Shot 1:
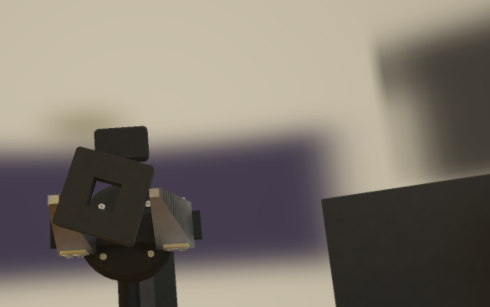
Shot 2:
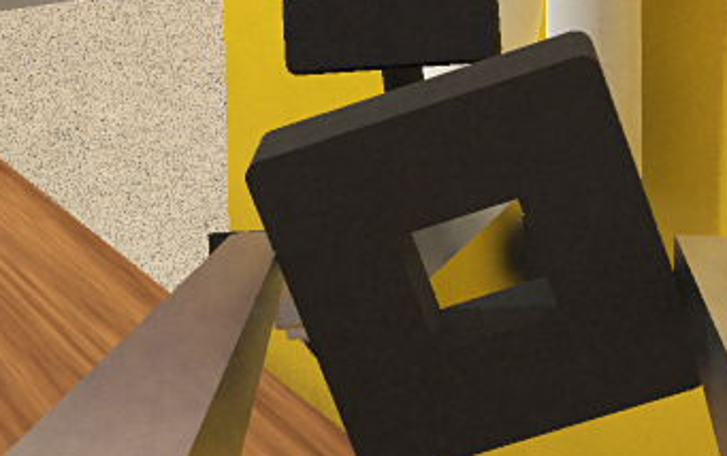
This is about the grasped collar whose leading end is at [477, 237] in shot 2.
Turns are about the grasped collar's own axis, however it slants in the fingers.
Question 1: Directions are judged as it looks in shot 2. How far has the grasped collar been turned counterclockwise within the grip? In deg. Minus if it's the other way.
19
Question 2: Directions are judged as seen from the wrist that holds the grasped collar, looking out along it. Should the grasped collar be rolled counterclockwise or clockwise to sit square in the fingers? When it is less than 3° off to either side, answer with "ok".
clockwise
